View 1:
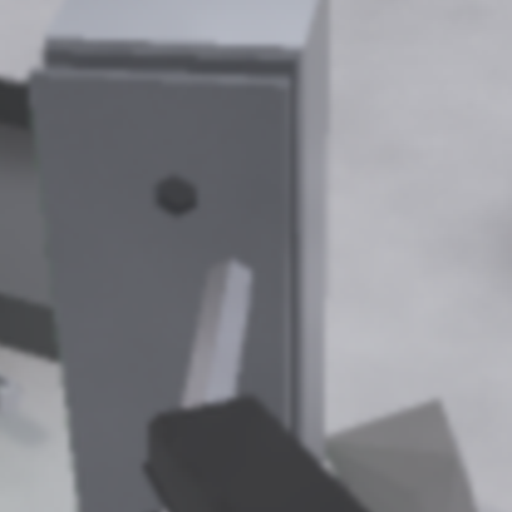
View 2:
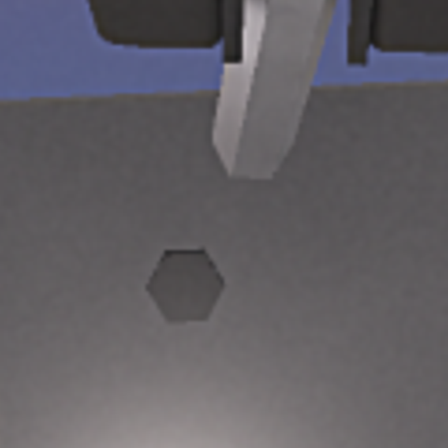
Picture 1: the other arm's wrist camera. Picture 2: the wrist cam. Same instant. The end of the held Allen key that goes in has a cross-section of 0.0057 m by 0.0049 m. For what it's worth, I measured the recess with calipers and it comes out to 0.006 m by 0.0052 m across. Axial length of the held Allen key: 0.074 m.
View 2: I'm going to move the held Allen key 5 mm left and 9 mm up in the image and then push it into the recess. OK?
Not yet. That move goes the wrong way. Tilt the held Allen key's tail end 4 degrees down in the image, pivoting on its tip. Roll it 4 degrees counterclockwise, as seen from its tail end. Move the held Allen key 5 mm left and 9 mm down in the image. Then guide it straight in.
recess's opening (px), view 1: (175, 196)
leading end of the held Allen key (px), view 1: (230, 277)
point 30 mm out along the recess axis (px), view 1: (119, 343)
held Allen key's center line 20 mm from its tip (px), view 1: (211, 387)
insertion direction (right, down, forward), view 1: [0.24, -0.62, 0.74]
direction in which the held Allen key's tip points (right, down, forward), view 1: [0.17, -0.65, 0.74]
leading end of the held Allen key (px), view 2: (252, 142)
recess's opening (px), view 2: (185, 285)
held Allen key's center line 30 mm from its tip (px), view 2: (284, 9)
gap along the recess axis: 9 mm
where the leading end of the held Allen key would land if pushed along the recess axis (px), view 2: (247, 165)
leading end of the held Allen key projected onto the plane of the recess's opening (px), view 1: (243, 234)
